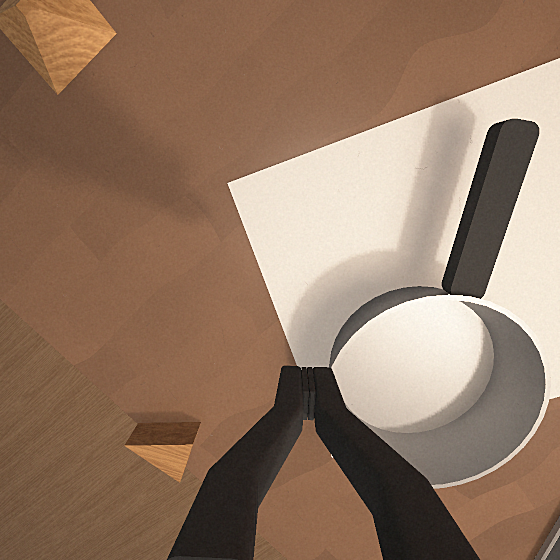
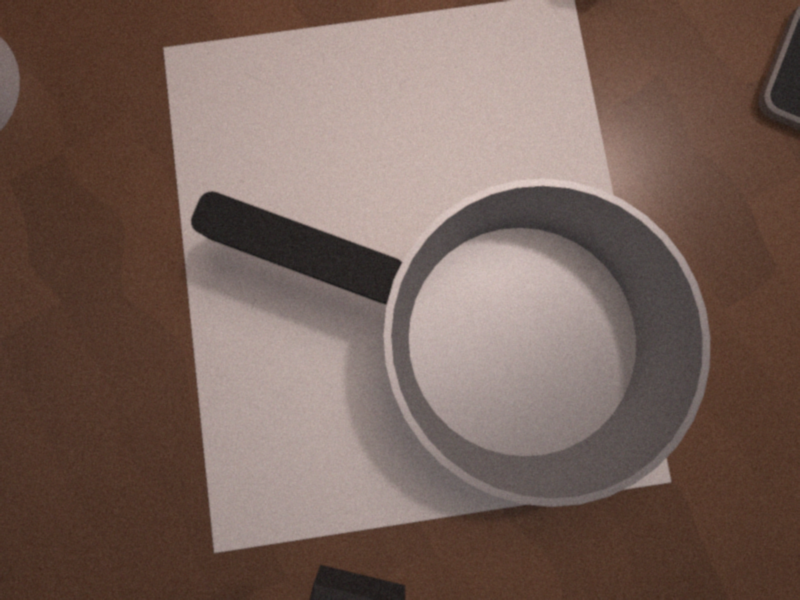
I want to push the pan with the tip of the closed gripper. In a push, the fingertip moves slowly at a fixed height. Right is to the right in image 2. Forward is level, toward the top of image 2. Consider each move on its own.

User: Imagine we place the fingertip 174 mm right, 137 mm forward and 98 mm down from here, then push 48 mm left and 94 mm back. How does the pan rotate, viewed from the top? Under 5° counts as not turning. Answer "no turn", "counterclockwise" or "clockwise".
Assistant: clockwise

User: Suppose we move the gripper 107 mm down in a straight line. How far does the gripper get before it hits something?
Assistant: All the way

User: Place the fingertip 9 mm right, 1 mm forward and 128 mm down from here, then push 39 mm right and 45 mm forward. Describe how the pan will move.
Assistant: It slides along with almost no turn.

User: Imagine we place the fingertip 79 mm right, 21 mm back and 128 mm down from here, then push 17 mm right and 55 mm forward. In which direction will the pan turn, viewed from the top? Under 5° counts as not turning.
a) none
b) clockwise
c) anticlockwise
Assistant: c

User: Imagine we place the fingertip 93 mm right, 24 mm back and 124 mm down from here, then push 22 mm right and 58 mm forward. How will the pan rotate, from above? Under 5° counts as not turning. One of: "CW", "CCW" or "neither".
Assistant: CCW

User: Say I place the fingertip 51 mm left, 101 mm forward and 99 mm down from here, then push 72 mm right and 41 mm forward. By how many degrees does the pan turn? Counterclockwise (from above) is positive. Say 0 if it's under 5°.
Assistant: -31
